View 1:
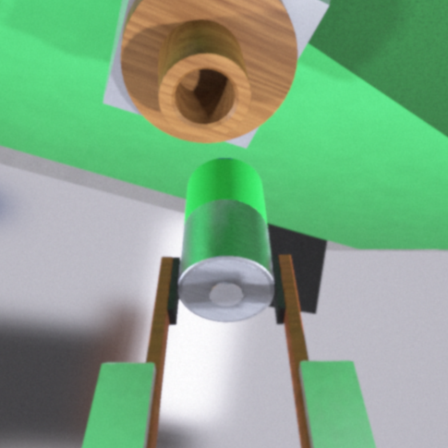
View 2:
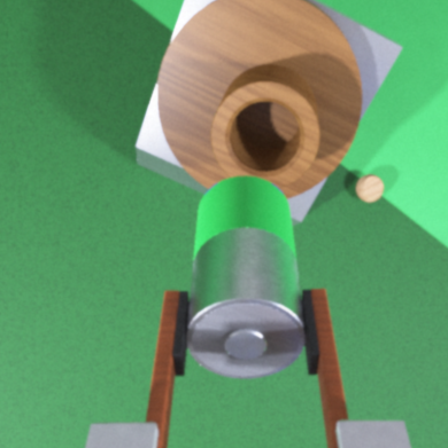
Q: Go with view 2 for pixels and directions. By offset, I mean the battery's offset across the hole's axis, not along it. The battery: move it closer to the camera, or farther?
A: Closer
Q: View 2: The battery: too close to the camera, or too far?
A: Too far
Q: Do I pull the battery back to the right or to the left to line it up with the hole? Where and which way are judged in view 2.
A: right
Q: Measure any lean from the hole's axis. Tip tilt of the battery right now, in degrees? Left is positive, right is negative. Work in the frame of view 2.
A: +7°
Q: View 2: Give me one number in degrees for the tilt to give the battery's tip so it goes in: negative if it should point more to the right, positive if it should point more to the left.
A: -7°
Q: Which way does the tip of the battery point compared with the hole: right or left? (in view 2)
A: Left
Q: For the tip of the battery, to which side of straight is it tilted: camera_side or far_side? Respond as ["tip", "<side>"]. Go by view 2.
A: ["tip", "camera_side"]
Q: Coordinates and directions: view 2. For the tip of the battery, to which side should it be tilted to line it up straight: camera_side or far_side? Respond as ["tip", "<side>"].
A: ["tip", "far_side"]
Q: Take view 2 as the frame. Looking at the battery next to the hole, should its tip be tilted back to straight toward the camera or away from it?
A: Its tip should be tilted back away from the camera.
